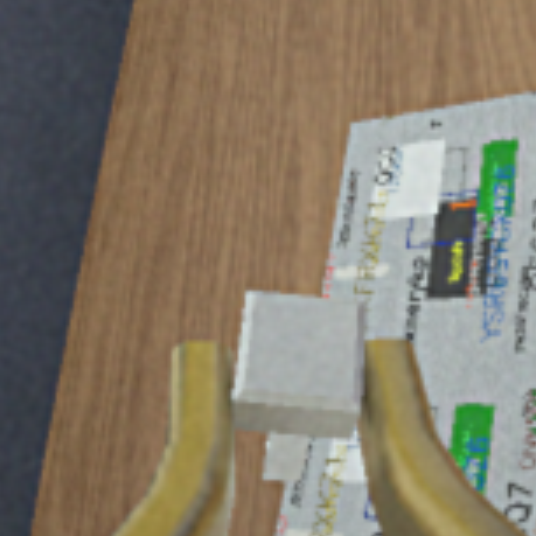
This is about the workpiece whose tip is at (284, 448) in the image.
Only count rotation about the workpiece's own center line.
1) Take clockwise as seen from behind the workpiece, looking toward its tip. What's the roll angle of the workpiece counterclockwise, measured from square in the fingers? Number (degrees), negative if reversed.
-7
